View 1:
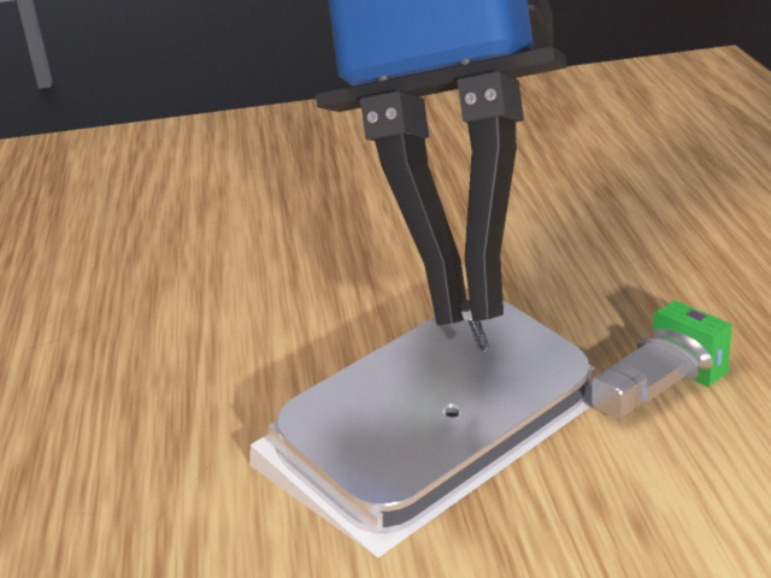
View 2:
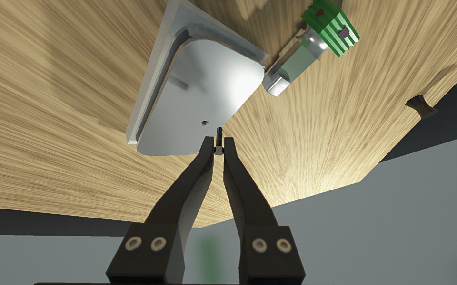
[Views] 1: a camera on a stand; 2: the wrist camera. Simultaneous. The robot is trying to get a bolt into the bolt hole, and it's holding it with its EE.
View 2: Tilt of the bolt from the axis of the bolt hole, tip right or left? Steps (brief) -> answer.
Tip at x=219, y=128
20 mm back along its center line: x=218, y=150
If it were straight, that would be at x=227, y=149
The difference has a component of 8.9 px left
At about 1.3 px/mm, that's 8.9 / 1.3 = 6.8 mm
Its back end leans asin(6.8 / 20) = 20° that way, so its tip points right
Answer: Right
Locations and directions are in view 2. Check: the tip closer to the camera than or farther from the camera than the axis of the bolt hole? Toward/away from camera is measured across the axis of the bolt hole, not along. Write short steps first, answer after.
View 2: tip at x=219, y=128, bolt hole at x=204, y=123
View 1: tip at x=483, y=347, bolt hole at x=452, y=410
Let g be the gap along the axis, d the offset away from view 2's camera, and s the offset to the right in view 2
s ≈ 10.9 mm
In view 2 it looks 7.7 mm out along the axis: 0.83 g + 0.56 d - 0.02 s = 7.7
In view 1 it looks 27.1 mm out along the axis: 0.73 g - 0.68 d + 0.02 s = 27.1
Solving: g = 21.0 mm, d = -17.0 mm
Answer: Closer
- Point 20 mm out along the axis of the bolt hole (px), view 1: x=455, y=374
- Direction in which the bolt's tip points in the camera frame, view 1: [0.31, 0.79, 0.53]
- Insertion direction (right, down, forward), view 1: [-0.03, 0.79, 0.61]
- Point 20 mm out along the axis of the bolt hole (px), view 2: x=210, y=140
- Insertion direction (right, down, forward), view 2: [-0.33, -0.84, 0.43]
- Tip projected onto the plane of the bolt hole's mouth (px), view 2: x=212, y=108
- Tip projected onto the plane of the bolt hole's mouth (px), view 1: x=479, y=385
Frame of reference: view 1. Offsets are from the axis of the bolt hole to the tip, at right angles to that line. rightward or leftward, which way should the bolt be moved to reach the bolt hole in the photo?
leftward
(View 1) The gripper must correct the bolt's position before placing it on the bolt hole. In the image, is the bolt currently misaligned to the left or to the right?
To the right
